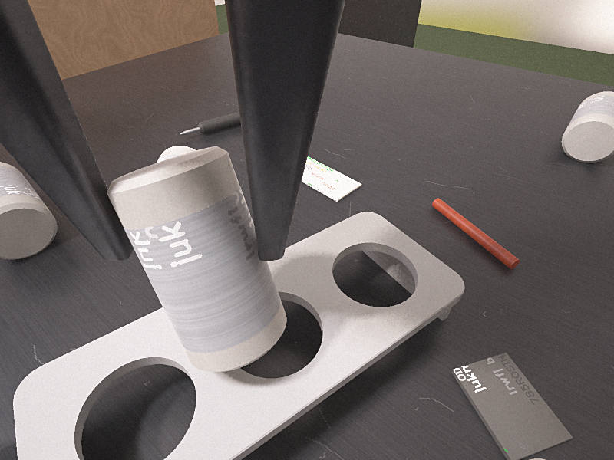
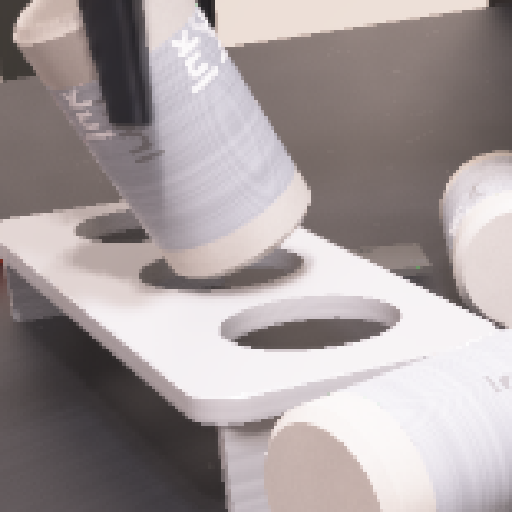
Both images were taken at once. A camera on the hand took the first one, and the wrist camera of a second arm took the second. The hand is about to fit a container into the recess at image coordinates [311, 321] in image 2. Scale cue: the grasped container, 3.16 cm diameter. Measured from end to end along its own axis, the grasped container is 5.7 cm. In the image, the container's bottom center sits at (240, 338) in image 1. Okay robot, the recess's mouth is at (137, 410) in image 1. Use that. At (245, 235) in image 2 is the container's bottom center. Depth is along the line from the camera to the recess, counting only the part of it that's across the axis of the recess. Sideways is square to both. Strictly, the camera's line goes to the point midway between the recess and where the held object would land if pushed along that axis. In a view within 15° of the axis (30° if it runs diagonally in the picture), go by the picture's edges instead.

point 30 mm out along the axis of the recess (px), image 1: (98, 359)
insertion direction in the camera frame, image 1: [0.01, 0.74, 0.67]
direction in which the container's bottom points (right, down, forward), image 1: [0.28, 0.90, 0.34]
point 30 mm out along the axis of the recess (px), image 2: (295, 163)
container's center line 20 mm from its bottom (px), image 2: (193, 154)
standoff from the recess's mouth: 9 mm
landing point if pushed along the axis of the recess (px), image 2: (250, 279)
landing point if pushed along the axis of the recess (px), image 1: (243, 353)

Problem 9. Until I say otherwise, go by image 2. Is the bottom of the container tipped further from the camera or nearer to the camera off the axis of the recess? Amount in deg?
11° further

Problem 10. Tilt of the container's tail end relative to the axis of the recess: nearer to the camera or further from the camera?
nearer

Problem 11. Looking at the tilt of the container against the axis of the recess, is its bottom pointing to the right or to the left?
right

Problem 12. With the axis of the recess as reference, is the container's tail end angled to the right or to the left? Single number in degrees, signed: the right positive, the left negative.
-24

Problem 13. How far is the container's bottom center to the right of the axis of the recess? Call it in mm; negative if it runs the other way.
-11

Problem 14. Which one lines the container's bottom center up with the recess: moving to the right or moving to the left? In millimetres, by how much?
11 mm right

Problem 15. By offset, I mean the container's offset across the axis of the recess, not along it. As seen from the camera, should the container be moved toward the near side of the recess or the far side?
near
